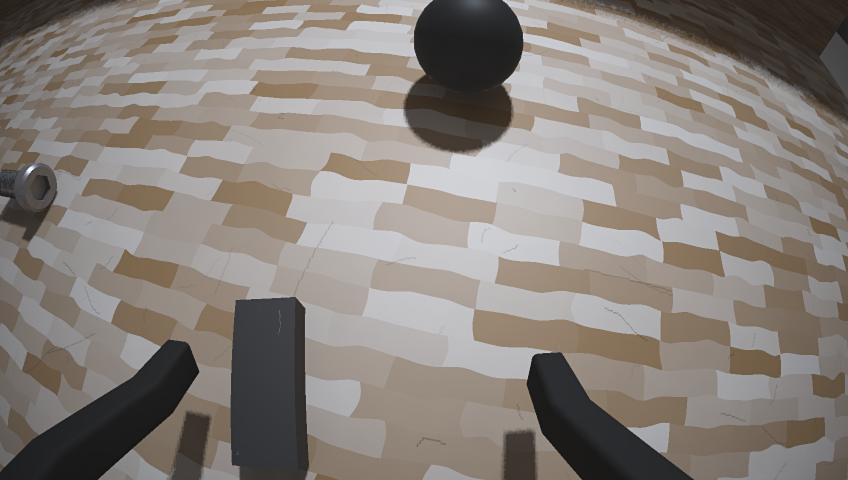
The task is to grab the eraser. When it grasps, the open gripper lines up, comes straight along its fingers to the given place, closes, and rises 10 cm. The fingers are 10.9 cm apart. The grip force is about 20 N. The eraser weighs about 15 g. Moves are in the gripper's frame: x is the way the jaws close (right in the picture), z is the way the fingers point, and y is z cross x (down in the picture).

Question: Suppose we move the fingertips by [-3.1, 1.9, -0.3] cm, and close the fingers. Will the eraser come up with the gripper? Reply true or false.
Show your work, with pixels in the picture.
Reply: Open fingertips: [144, 390] and [426, 421]
Their height above the table: 1.1 cm
Way in: clear.
The fingers overlap it by 1.1 cm from their tips.
Width at the pads: 2.5 cm
Once gripped, the pads press on it about 5° from head-on.
Weight: about 15 g
Center of mass: [268, 383]
The pads can hold that.
Answer: true
